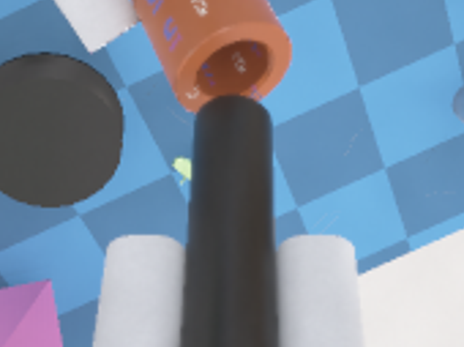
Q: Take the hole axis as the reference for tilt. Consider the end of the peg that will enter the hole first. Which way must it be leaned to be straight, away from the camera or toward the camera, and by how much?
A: Toward the camera, 17°
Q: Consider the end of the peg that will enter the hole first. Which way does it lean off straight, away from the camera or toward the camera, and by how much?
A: Away from the camera, 17°
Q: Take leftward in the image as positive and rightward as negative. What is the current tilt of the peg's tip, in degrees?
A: -18°
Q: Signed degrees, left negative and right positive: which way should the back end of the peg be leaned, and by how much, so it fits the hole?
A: +18°
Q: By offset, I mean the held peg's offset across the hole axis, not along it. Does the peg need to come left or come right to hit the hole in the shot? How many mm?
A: Right, 4.8 mm
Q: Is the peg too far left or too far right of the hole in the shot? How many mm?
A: Left, 4.8 mm
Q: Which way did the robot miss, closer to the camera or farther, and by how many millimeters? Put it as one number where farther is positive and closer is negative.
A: +1.4 mm
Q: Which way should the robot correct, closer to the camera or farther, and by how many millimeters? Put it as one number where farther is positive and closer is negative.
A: -1.4 mm
